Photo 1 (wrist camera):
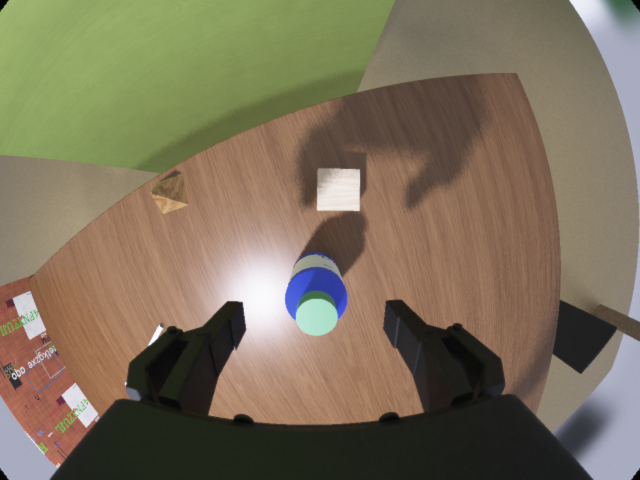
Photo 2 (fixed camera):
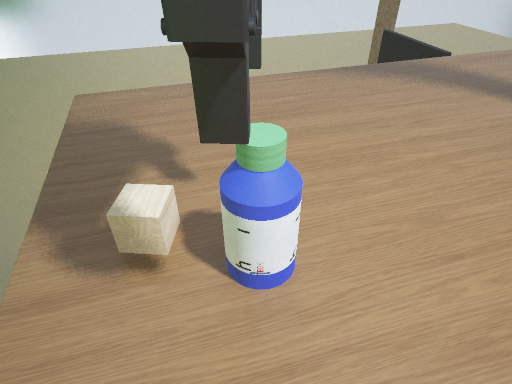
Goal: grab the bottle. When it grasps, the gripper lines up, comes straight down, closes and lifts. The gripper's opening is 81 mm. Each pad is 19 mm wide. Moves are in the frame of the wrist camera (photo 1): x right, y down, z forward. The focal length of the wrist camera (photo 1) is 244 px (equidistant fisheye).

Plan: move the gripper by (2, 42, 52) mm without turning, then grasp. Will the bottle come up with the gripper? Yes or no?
No
